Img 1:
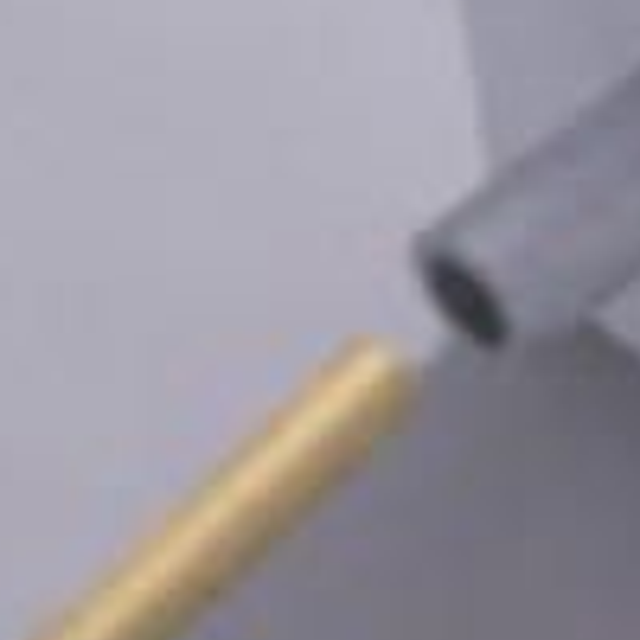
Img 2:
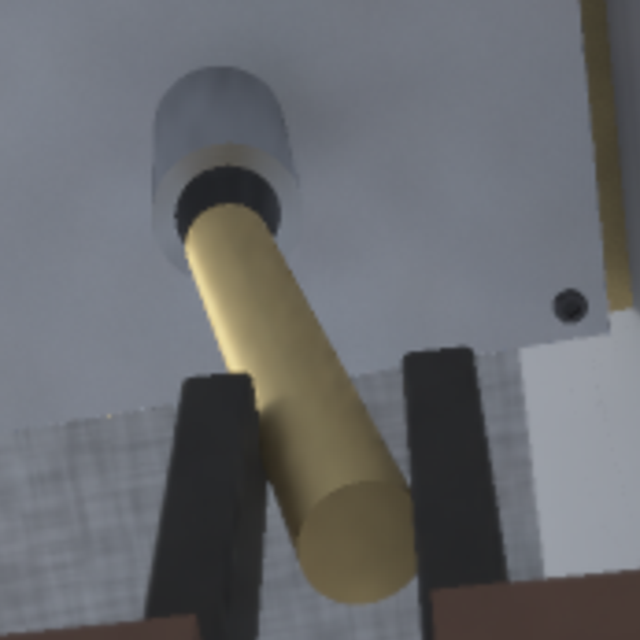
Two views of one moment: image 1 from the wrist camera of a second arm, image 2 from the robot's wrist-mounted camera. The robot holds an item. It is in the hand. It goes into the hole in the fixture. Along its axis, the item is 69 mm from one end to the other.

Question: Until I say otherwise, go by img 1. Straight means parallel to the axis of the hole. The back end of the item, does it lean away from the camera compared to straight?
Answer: Yes
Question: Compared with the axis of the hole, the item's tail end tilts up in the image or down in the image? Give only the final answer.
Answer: Down
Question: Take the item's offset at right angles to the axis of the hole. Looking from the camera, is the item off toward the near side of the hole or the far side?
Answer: Near side
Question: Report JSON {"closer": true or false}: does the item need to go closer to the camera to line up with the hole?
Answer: {"closer": false}
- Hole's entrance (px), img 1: (467, 302)
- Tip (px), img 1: (388, 369)
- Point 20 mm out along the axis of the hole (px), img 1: (315, 419)
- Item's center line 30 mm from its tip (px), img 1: (165, 583)
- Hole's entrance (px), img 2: (227, 215)
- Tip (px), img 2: (228, 245)
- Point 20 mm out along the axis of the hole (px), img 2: (234, 283)
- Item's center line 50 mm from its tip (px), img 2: (313, 432)
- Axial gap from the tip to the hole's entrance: 11 mm
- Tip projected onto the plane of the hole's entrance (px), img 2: (224, 209)
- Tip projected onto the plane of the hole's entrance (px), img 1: (473, 305)
